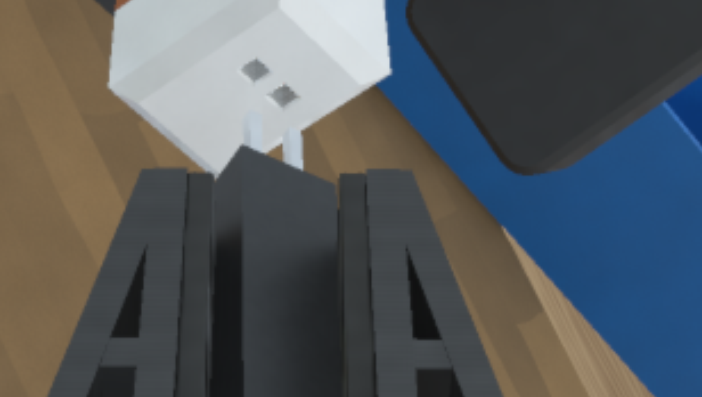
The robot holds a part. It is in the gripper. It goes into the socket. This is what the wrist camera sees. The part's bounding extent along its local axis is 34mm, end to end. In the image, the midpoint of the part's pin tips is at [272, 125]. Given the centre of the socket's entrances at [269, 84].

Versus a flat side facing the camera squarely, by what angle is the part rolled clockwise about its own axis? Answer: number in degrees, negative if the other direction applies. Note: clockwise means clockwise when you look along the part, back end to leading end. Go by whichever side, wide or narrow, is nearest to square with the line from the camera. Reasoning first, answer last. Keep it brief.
Across its leading end, its midline runs from [246, 114] to [297, 136]
Square to the camera, that would run from [242, 126] to [301, 124]
So it's rolled about 31° clockwise
Final answer: 31

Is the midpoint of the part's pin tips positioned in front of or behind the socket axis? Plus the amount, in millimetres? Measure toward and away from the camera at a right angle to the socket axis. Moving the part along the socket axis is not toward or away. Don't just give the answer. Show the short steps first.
Leading end at [272, 125], socket at [269, 84]
Gap along the axis ≈ 6.6 mm
Pushed straight in, it lands at [271, 71]
Its miss has a component of 13.4 px toward the viewer
Scale that way ≈ 9.72 px/mm
Offset = 13.4 / 9.72 = 1.4 mm
Final answer: 1.4 mm in front

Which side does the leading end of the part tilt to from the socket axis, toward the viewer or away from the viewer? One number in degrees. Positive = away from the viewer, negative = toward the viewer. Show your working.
If it were straight, the part would be seen about 41° from end-on
It's seen about 39° from end-on
Its back end leans 41 - 39 = 2° toward the viewer, so its leading end points away from the viewer
Final answer: 2

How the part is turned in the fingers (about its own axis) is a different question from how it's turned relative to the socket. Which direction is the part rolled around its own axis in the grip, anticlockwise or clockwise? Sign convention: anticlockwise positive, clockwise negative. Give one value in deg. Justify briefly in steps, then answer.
Across its leading end, its midline runs from [246, 114] to [297, 136]
Square in the fingers, that would run from [242, 125] to [301, 125]
So it's rolled about 30° clockwise
Final answer: -30

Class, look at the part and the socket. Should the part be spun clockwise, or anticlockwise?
clockwise

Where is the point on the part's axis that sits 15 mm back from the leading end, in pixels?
[276, 258]

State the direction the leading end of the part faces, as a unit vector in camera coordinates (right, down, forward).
[-0.01, -0.64, 0.77]

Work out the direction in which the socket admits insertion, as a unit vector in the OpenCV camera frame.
[0.00, -0.66, 0.75]
